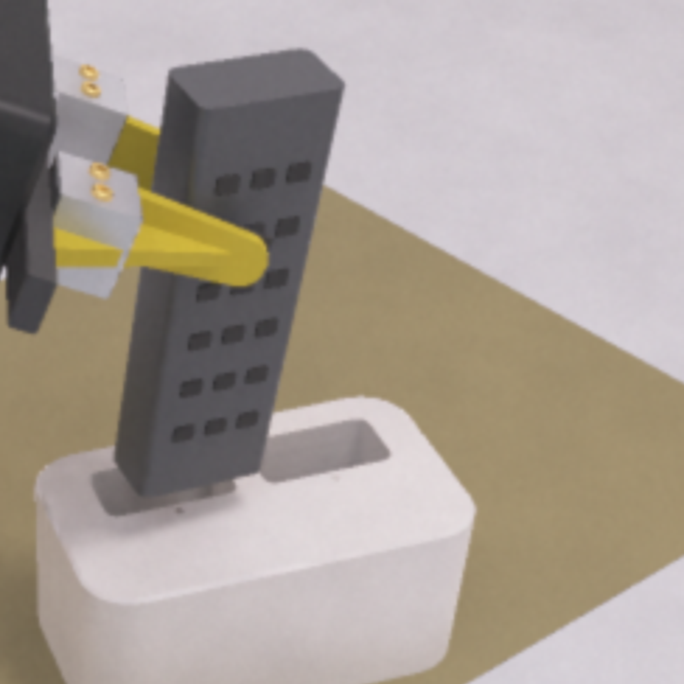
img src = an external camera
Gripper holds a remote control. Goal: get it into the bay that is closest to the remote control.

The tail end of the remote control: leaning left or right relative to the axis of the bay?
right

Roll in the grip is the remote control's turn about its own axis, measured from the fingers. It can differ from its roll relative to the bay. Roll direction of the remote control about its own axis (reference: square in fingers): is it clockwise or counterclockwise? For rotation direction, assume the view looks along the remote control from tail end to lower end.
counterclockwise

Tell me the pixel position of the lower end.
(186, 464)

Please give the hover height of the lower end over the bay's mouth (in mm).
12.0 mm

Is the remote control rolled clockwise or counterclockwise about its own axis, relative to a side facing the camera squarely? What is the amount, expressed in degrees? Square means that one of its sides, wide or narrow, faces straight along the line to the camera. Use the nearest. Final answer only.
counterclockwise, 33°

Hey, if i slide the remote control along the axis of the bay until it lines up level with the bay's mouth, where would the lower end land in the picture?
(184, 505)

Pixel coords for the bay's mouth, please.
(162, 482)

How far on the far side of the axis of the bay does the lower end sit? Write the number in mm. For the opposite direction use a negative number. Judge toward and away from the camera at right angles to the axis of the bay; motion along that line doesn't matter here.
-8.6

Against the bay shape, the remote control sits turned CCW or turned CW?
CCW

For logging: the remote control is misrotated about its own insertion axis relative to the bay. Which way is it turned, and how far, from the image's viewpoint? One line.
counterclockwise 7 degrees

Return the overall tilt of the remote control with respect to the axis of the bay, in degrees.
6°
